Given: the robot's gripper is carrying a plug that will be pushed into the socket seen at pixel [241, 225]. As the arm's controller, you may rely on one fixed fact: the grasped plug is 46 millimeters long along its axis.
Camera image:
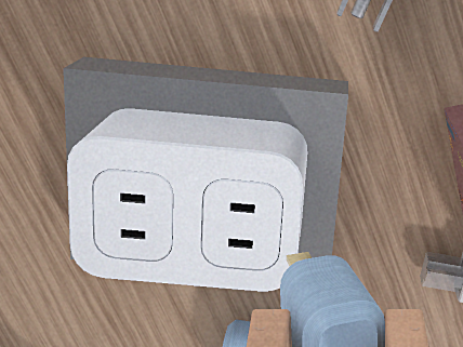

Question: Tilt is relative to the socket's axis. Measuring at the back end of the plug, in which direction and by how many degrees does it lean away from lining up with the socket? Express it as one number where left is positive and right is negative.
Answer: -15°
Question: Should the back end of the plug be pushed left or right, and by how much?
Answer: Left, 15°
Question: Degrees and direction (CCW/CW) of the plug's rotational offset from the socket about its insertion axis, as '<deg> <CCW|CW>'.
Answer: 6 CCW
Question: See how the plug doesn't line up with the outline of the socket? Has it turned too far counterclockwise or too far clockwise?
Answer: counterclockwise
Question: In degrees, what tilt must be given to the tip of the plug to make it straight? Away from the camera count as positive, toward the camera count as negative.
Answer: -11°
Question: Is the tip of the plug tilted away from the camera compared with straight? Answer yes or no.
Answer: yes
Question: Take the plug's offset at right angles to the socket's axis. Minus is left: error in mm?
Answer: 20 mm
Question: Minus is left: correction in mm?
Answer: -20 mm
